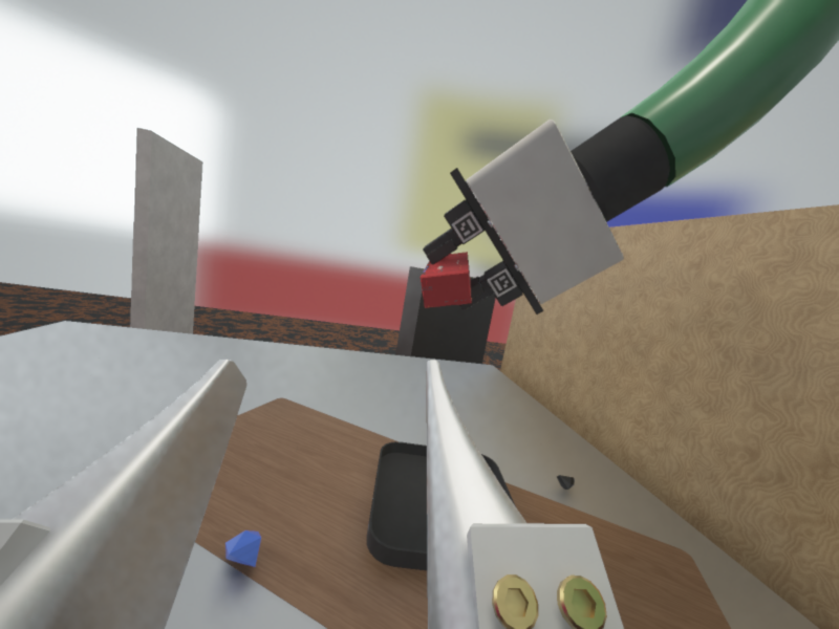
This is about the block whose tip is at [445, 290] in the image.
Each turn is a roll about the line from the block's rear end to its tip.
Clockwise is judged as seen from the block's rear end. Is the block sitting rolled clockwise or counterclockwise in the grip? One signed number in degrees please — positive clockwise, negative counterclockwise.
-26

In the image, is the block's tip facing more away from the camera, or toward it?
toward

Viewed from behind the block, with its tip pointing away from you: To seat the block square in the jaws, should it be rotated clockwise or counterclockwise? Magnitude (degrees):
26° clockwise
